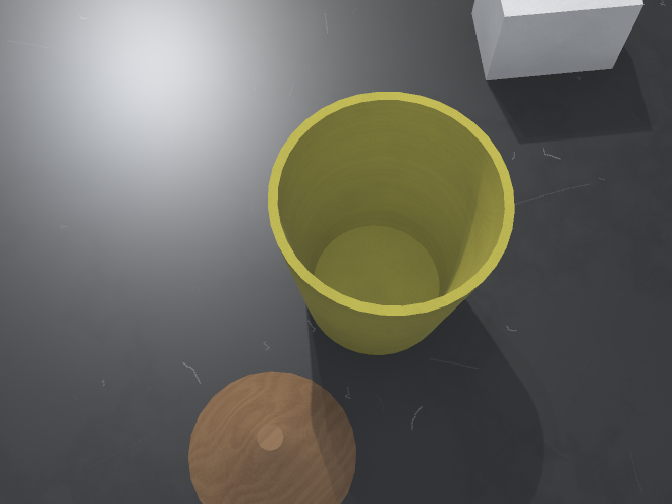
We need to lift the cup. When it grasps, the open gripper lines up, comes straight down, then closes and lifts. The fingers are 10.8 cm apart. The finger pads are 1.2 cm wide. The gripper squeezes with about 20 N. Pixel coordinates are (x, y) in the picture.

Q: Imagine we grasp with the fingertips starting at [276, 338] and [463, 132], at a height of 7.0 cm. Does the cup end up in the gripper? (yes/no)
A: yes
